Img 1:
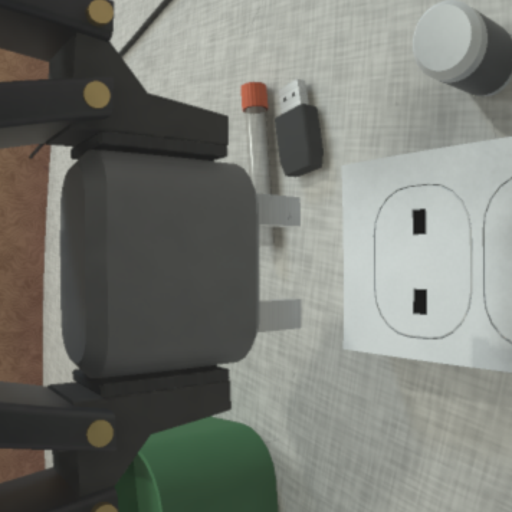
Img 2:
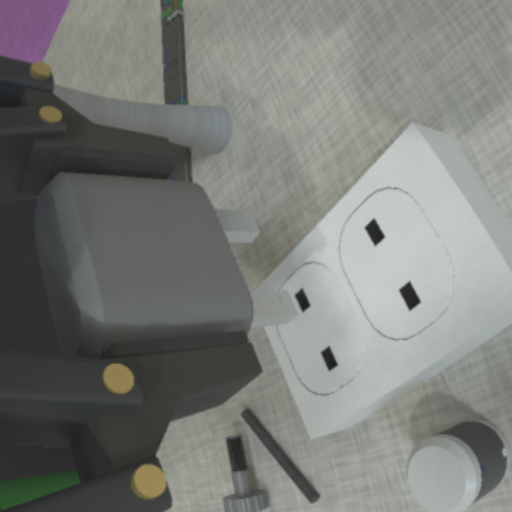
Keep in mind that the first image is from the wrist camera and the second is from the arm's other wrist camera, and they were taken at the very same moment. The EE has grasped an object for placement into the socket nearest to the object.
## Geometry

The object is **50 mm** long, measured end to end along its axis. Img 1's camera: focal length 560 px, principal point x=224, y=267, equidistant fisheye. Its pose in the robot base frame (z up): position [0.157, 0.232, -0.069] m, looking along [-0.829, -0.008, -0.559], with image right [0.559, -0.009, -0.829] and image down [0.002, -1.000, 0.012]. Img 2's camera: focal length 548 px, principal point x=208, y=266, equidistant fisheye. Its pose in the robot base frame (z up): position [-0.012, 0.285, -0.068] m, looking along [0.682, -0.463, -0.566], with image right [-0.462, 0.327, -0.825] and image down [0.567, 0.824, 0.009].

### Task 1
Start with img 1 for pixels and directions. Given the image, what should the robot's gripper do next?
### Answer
It's lined up and straight, so guide it straight in.
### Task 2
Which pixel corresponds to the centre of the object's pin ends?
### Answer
x=296, y=262
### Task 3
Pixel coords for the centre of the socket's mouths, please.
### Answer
x=420, y=261
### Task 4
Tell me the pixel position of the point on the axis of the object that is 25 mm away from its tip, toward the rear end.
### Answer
x=198, y=263
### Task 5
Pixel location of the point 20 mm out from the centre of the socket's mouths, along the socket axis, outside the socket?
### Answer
x=373, y=262
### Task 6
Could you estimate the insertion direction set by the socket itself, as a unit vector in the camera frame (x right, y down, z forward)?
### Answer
[0.83, -0.01, 0.56]
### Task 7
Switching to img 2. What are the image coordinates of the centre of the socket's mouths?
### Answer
x=392, y=263
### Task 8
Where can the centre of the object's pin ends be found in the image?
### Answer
x=270, y=265
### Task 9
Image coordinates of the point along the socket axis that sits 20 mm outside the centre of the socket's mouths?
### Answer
x=346, y=263
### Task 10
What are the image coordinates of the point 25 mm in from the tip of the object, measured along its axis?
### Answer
x=175, y=266
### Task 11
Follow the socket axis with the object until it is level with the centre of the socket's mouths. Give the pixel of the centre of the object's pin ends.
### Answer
x=391, y=264
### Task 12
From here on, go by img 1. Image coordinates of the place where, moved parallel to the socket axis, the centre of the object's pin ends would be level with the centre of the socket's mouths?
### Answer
x=421, y=261
